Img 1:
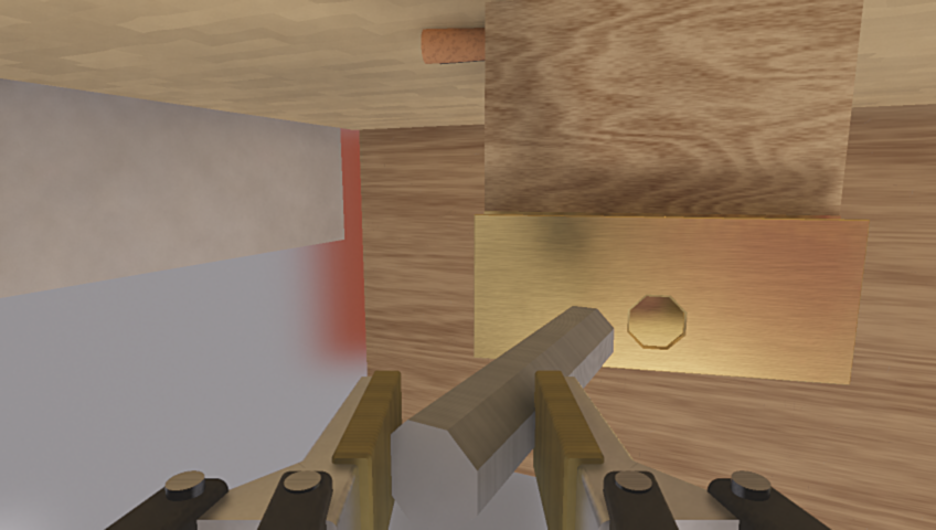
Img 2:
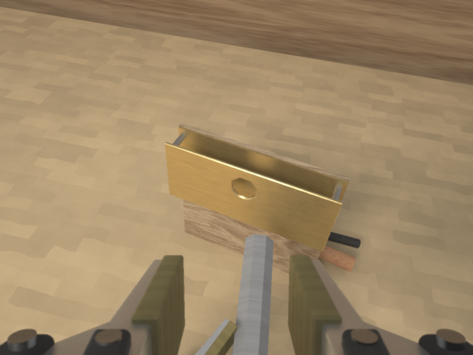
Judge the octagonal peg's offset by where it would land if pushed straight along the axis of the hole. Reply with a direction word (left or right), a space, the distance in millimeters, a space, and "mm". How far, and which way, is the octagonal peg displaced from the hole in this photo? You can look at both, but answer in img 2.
right 29 mm
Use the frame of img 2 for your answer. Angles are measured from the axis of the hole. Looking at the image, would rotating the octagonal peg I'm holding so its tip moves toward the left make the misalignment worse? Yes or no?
Yes
